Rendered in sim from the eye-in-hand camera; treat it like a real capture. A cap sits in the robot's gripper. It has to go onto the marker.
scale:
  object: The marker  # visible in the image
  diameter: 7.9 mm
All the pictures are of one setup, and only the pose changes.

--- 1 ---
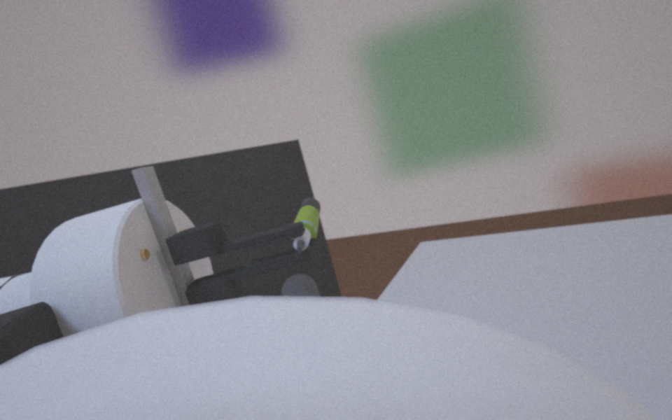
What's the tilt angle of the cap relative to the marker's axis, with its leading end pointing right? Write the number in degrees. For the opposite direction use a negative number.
-9

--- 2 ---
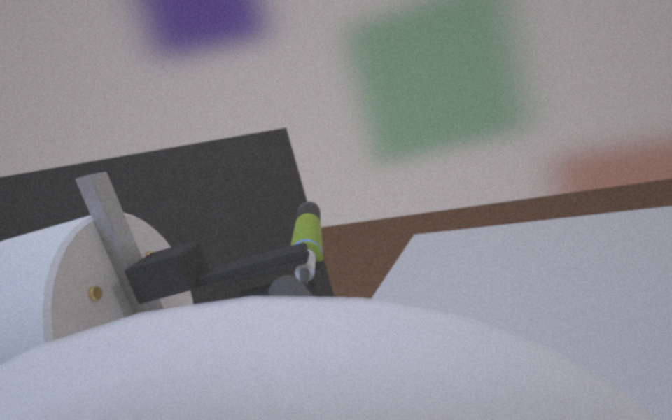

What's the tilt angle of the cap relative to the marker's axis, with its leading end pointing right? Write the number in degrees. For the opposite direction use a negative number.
-19

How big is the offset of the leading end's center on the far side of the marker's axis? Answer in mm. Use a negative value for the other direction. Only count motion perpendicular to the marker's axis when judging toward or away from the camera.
+1.1

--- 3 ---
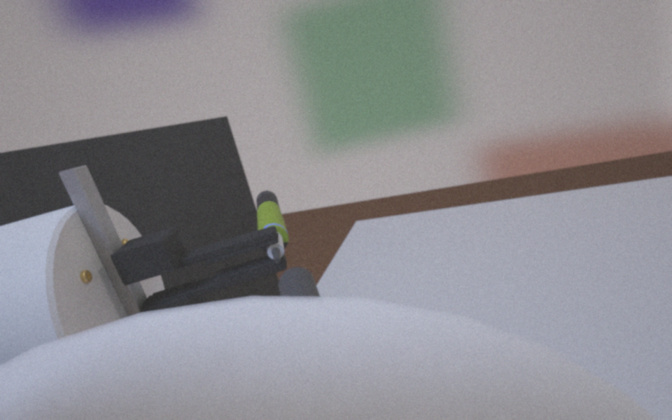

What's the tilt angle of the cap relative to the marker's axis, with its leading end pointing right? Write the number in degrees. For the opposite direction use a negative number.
0

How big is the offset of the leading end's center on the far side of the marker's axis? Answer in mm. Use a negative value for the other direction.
-2.8

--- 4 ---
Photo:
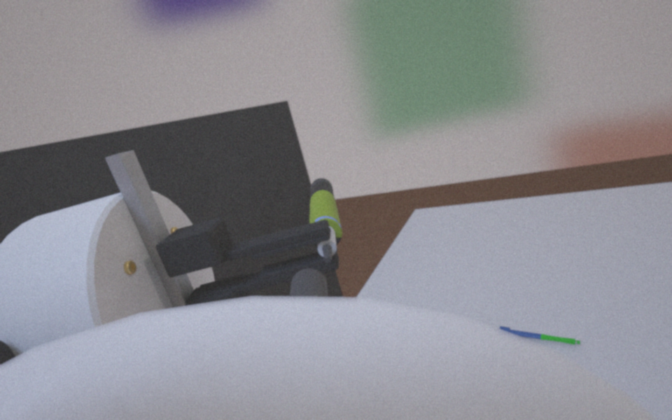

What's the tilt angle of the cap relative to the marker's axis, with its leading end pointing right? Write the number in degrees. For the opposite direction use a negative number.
0

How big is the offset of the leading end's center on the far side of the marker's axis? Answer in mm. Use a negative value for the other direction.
+3.2

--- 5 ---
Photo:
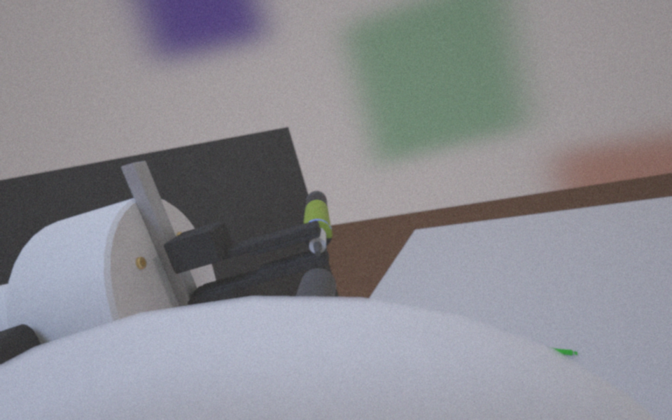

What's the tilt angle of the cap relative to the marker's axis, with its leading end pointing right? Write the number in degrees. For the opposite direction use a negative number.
+8

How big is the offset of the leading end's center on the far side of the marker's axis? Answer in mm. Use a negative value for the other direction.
+1.4

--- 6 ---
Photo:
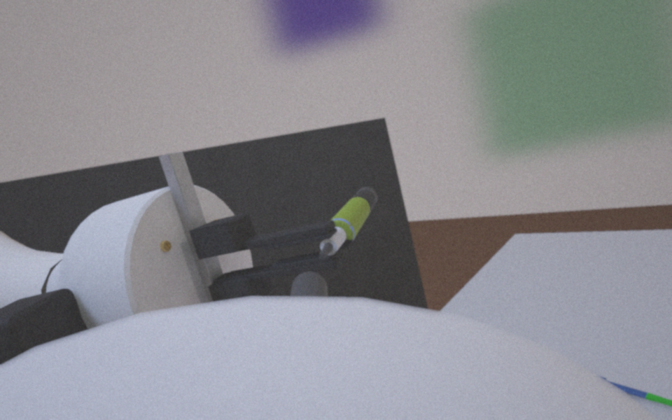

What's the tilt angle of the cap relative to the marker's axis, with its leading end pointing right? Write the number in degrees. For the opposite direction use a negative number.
-17

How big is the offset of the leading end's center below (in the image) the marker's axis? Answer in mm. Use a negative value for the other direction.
+3.5

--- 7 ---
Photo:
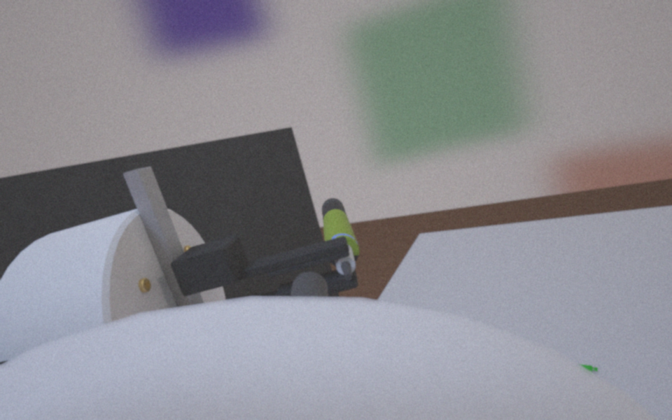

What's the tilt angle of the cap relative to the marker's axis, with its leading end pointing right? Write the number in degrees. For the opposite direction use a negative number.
0

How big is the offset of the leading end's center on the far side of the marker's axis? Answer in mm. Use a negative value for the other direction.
0.0
